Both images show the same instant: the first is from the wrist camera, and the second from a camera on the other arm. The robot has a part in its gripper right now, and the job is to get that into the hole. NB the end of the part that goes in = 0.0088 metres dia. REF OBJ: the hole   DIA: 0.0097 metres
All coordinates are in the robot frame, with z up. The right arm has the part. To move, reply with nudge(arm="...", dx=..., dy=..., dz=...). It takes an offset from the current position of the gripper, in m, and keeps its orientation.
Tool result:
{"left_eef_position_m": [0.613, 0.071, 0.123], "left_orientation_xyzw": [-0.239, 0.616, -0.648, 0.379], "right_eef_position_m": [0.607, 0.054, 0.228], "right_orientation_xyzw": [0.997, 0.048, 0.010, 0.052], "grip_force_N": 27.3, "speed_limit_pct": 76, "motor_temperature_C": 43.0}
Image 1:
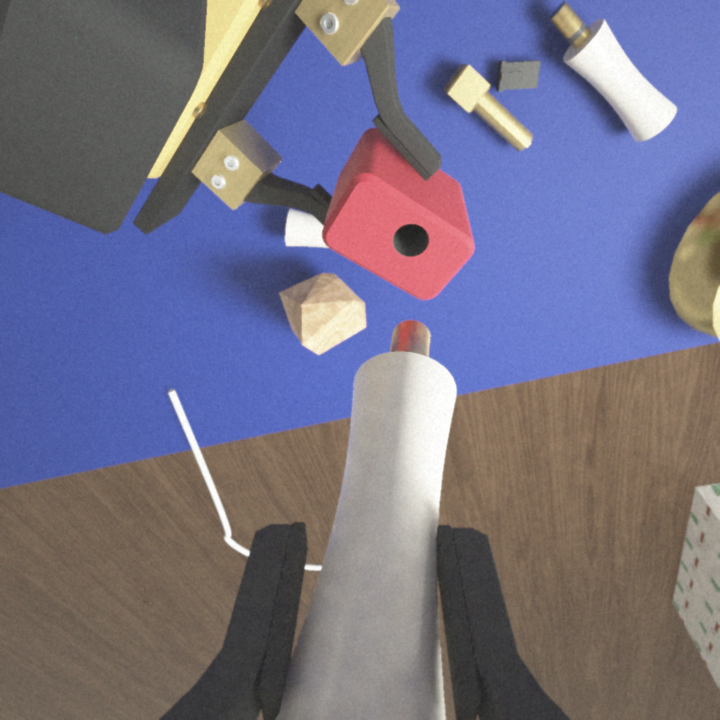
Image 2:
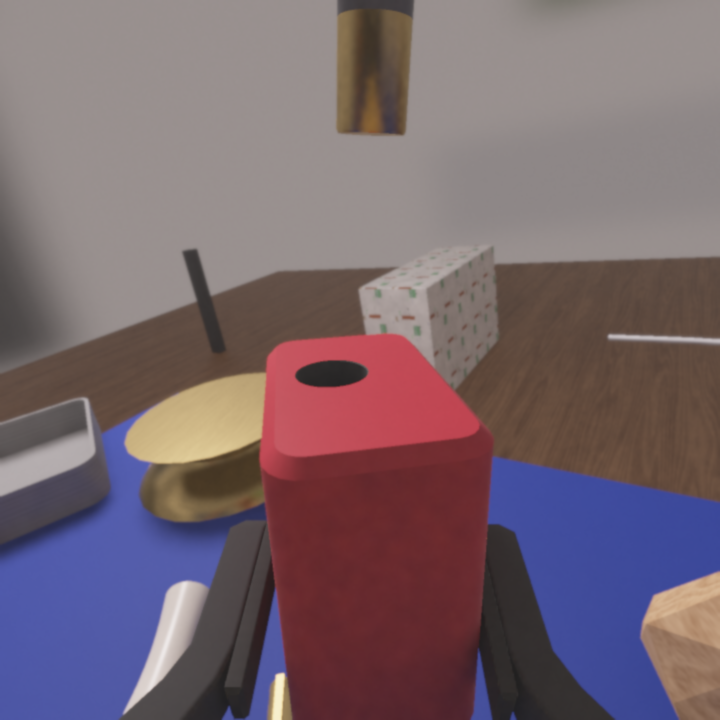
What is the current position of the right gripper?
[0.607, 0.054, 0.228]
